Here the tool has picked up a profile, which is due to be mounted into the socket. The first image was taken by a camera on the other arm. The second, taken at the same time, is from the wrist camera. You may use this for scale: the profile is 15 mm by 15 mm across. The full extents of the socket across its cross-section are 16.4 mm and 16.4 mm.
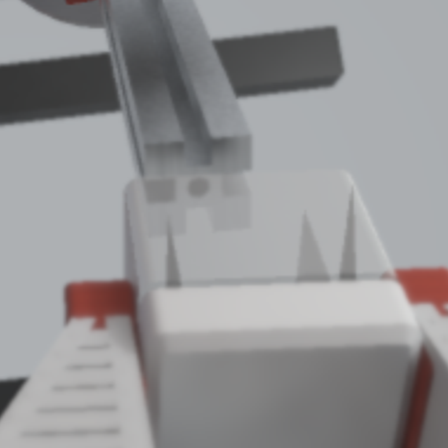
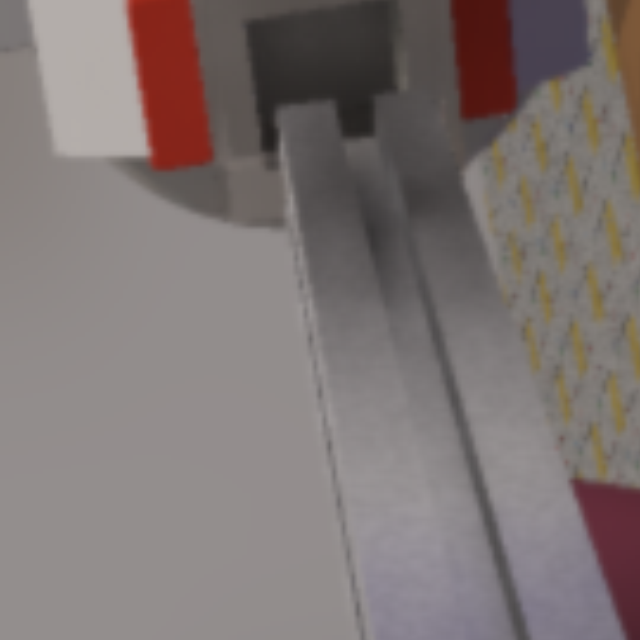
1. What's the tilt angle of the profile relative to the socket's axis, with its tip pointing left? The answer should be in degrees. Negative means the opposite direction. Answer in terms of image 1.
-2

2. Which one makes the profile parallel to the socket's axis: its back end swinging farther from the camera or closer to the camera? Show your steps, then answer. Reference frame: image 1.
Tip at [199, 187]
50 mm back along its center line: [160, 61]
If it were straight, that would be at [163, 41]
The difference has a component of 18.3 px farther from the camera
At about 5.12 px/mm, that's 18.3 / 5.12 = 3.6 mm
Its back end leans asin(3.6 / 50) = 4° that way, so its tip points closer to the camera
Final answer: Closer

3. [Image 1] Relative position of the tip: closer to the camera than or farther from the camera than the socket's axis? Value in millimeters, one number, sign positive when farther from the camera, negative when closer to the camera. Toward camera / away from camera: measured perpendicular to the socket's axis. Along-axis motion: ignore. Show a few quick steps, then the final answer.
Image 1: tip at [199, 187], socket at [232, 266]
Image 2: tip at [357, 171], socket at [330, 84]
Let g be the gap along the axis, d the offset away from image 1's camera, and s the offset to the right in image 1
s ≈ -1.7 mm
In image 1 it looks 12.2 mm out along the axis: 0.59 g - 0.81 d - 0.01 s = 12.2
In image 2 it looks 8.8 mm out along the axis: 0.25 g + 0.91 d - 0.34 s = 8.8
Solving: g = 24.0 mm, d = 2.4 mm
Final answer: 2.4
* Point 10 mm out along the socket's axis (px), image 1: [220, 223]
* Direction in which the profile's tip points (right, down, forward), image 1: [0.01, 0.52, -0.86]
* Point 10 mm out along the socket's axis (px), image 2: [335, 108]
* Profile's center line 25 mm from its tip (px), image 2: [382, 267]
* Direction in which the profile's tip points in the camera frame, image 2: [0.02, -0.56, 0.83]
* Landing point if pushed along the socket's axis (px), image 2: [342, 109]
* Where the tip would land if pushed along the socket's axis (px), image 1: [222, 285]

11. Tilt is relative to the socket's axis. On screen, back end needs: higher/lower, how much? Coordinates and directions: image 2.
Higher, 4°

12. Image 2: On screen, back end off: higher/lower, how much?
Lower, 4°

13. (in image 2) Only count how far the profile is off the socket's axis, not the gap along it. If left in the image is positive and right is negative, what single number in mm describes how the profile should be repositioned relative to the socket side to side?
+1.5 mm

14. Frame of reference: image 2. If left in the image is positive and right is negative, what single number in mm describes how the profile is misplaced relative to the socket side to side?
-1.5 mm

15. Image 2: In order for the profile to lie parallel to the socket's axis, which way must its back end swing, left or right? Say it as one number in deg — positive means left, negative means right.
1

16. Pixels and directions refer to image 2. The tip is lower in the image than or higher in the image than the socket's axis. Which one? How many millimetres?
2.6 mm lower
